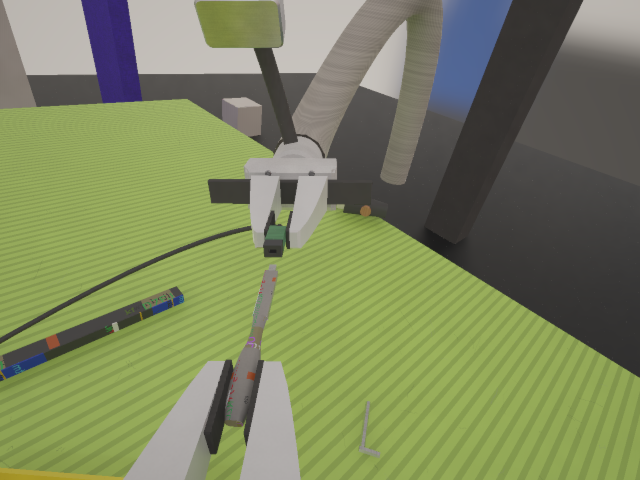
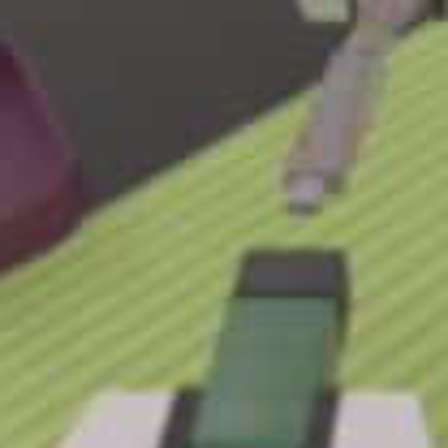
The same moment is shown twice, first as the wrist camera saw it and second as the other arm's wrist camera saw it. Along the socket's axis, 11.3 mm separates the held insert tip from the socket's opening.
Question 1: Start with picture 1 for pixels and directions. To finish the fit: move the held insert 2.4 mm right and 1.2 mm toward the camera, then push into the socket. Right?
Not yet. That move goes the wrong way. Tilt the held insert's tail end 10.5° toward the camera, pivoting on its tip. Shift the held insert 2.4 mm left and 1.2 mm toward the camera. Then slide it straight in.
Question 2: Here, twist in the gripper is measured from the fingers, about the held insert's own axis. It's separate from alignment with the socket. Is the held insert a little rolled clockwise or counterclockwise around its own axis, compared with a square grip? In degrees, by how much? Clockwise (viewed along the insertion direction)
Hard to tell from this view: somewhere between 29.0° clockwise and 7.0° counterclockwise. A closer look or another angle would help.
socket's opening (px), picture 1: (272, 251)
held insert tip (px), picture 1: (273, 265)
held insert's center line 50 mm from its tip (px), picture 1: (252, 350)
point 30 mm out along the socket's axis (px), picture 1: (263, 284)
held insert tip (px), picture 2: (301, 208)
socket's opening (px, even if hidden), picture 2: (299, 275)
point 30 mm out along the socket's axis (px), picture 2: (344, 85)
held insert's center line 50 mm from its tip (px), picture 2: (384, 8)
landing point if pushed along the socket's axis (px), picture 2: (281, 288)
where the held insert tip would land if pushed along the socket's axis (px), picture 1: (276, 254)
